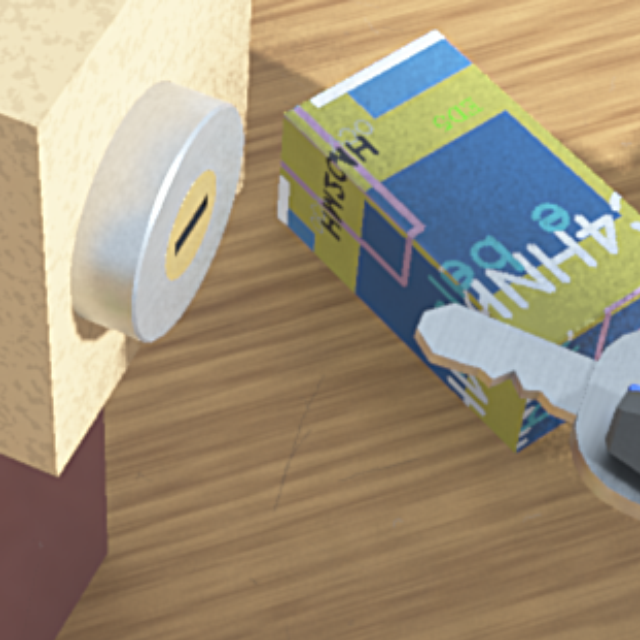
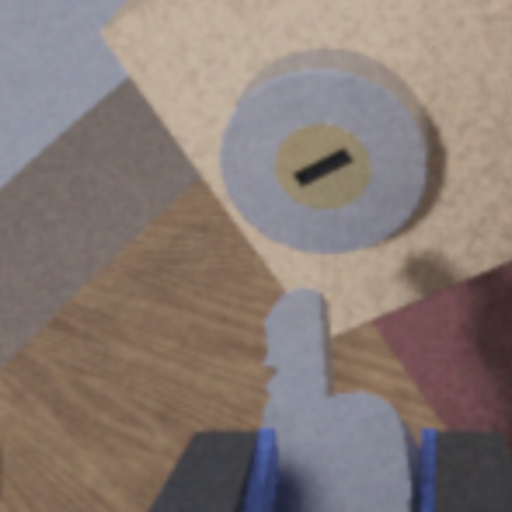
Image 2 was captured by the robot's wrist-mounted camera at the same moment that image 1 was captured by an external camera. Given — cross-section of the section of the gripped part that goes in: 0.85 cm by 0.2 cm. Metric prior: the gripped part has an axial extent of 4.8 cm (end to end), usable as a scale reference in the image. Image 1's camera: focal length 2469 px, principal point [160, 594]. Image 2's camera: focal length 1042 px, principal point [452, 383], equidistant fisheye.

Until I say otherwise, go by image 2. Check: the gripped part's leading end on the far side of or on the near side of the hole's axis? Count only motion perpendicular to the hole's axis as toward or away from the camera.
far side

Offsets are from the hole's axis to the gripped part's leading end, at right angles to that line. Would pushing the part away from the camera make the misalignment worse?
Yes
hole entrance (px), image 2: [322, 167]
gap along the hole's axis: 31.6 mm
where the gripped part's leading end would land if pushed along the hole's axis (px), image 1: [187, 235]
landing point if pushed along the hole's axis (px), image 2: [320, 175]

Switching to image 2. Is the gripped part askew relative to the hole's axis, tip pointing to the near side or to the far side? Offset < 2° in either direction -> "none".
near side

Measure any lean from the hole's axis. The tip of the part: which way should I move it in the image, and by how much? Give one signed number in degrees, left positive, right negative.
-9°
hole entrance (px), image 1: [190, 225]
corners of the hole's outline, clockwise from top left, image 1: [207, 192], [206, 207], [174, 258], [174, 243]
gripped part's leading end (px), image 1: [419, 324]
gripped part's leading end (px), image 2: [294, 296]
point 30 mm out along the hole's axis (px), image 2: [298, 280]
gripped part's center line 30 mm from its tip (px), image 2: [301, 481]
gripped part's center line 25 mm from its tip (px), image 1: [610, 402]
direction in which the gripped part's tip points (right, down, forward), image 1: [-0.92, -0.39, 0.08]
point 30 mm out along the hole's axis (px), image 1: [411, 309]

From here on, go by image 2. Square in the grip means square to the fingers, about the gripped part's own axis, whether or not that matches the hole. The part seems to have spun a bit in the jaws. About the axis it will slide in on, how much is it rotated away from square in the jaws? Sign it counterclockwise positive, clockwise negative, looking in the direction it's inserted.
29°

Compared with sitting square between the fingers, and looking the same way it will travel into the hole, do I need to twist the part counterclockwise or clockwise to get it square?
clockwise

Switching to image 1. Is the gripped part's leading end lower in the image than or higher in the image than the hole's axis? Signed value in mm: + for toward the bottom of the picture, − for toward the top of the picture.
+1.3

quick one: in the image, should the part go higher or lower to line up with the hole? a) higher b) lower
a
